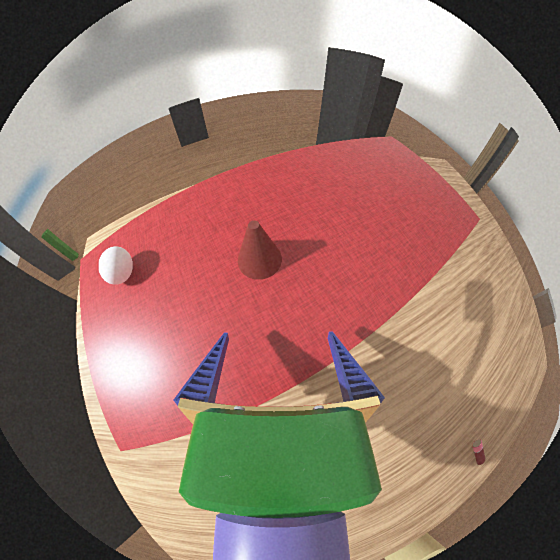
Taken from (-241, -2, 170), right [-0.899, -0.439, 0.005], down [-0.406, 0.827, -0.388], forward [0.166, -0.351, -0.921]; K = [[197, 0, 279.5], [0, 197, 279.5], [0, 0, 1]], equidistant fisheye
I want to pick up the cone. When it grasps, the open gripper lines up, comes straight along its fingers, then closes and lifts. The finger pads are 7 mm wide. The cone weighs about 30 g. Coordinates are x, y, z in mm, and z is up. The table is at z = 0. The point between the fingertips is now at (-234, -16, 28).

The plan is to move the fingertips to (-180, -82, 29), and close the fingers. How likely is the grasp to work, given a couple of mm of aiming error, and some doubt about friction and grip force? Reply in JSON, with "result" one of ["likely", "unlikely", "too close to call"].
{"result": "likely"}
